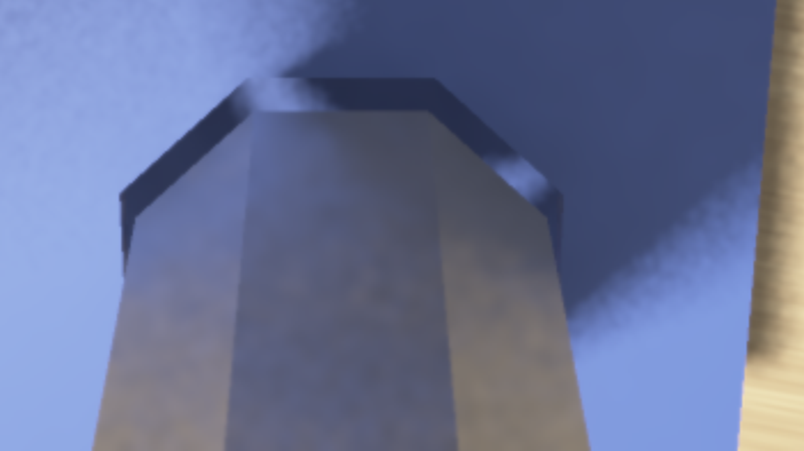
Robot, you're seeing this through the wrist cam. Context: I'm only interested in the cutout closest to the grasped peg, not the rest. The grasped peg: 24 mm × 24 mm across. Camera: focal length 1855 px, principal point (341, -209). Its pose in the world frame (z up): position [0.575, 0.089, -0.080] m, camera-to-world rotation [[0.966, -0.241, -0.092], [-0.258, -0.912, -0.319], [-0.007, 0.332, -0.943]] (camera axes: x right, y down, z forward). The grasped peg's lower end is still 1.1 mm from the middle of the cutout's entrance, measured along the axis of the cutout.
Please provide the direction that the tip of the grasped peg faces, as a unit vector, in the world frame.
[-0.01, 0.00, -1.00]
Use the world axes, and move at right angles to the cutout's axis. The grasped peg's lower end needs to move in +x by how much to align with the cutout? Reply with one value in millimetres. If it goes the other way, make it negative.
0
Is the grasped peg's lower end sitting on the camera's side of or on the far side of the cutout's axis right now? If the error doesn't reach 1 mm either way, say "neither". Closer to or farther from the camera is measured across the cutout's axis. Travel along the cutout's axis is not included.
neither
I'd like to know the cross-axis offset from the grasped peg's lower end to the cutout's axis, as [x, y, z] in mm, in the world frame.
[-0.1, -0.2, 0.0]
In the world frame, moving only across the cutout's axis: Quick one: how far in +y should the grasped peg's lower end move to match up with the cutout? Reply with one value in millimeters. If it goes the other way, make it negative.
0
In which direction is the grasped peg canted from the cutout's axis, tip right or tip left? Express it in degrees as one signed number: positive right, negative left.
0
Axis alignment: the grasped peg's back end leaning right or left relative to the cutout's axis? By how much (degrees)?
0 degrees
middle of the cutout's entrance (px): (341, 273)
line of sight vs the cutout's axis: 34 degrees
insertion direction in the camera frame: [0.01, -0.33, 0.94]
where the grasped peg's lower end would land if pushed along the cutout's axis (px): (341, 269)
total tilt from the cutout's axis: 0 degrees
